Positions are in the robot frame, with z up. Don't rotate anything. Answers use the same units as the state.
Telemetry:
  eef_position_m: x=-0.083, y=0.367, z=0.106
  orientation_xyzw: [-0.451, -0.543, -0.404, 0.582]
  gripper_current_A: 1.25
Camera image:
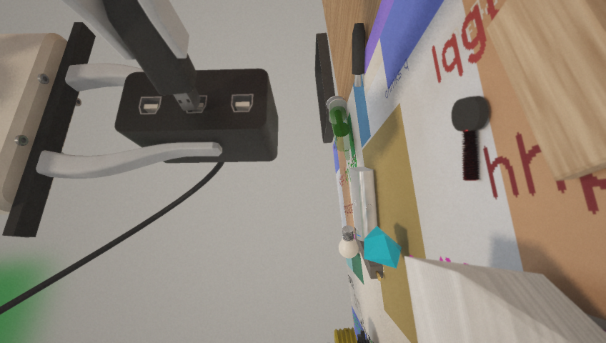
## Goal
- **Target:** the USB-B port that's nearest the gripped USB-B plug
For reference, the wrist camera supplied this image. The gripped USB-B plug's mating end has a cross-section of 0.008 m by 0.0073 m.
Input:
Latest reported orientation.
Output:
[-0.451, -0.543, -0.404, 0.582]
